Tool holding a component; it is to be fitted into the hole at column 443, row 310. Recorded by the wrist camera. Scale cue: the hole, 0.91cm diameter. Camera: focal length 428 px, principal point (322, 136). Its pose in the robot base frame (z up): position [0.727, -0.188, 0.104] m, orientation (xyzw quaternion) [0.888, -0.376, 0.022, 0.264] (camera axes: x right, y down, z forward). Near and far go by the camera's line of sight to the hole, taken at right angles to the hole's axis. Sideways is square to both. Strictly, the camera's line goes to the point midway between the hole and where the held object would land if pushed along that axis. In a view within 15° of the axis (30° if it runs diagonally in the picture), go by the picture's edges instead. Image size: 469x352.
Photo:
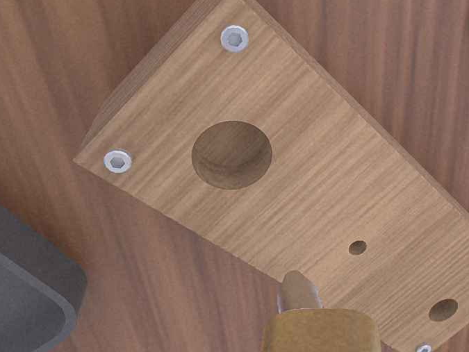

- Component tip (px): (292, 276)
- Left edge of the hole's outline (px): (428, 317)
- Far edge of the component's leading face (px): (295, 282)
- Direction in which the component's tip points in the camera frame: [-0.24, -0.47, 0.85]
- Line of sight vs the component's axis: 47°
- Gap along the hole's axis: 4.9 mm
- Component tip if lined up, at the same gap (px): (452, 324)
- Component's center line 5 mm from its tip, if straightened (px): (296, 293)
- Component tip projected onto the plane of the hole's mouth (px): (289, 261)
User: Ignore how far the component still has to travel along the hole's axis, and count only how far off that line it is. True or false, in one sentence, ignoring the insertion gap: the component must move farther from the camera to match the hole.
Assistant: True, it must move farther from the camera.
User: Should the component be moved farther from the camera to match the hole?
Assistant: Yes
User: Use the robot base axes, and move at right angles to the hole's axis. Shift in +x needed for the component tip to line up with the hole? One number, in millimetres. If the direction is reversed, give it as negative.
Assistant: 12.6
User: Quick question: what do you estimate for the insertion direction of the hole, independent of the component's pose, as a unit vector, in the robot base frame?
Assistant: [0.00, 0.00, -1.00]
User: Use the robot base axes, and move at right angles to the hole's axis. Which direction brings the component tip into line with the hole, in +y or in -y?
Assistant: -y
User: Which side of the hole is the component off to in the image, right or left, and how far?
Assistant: Left, 30.8 mm
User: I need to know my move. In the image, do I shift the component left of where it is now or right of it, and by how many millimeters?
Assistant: Right of it, 30.8 mm
